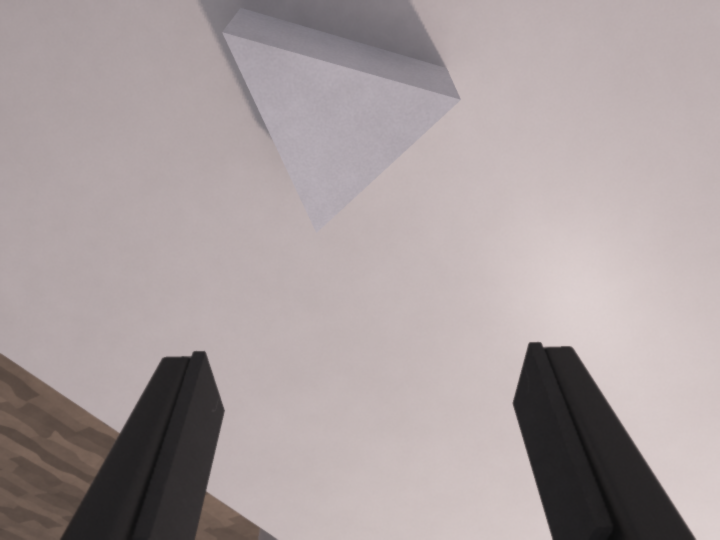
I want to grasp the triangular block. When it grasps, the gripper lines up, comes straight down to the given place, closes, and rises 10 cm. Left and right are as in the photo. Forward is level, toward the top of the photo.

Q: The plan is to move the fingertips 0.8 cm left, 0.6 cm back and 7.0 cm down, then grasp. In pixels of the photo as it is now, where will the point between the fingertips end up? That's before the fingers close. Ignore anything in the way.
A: (332, 198)

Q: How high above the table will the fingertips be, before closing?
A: 3.5 cm

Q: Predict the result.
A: The fingers miss it, and close on air.

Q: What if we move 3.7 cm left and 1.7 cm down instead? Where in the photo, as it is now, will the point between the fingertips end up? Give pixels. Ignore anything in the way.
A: (176, 309)

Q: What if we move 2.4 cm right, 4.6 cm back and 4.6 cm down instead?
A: (441, 353)
